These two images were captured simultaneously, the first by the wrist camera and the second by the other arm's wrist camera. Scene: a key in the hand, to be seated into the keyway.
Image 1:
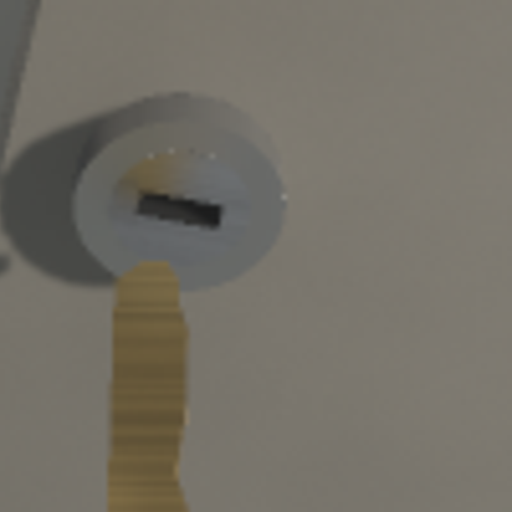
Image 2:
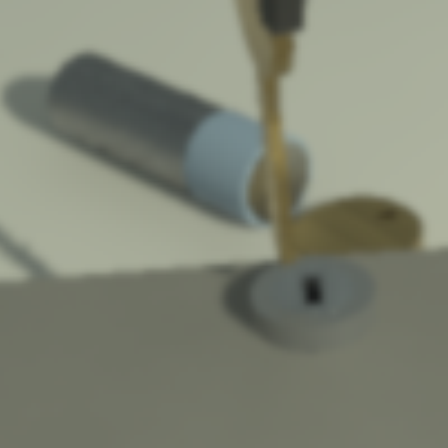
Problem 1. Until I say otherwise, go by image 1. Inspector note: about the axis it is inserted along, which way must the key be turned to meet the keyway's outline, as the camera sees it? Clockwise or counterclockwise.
clockwise
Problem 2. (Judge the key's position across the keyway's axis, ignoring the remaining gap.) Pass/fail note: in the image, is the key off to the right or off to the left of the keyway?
Off to the left
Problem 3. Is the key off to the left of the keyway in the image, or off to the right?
It's off to the left.
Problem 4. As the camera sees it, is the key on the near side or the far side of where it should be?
the far side
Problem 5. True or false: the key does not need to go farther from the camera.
True
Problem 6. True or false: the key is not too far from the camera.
False
